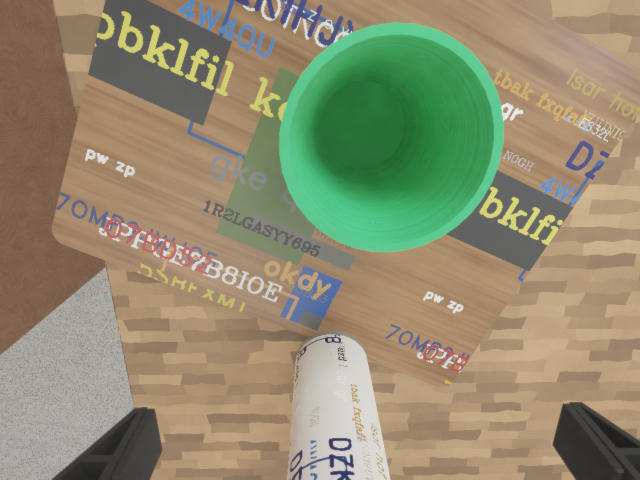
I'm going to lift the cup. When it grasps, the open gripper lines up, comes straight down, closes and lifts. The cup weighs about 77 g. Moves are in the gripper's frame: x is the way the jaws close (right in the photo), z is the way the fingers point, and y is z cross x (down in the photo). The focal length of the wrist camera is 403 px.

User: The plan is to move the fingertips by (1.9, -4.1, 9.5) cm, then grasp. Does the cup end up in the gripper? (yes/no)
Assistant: yes
